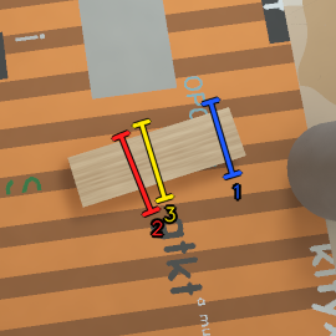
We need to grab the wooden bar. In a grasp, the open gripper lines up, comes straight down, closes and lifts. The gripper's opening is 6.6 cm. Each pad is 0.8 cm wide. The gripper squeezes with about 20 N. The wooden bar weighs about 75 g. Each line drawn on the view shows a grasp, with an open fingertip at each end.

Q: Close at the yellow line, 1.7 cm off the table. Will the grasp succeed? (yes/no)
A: yes
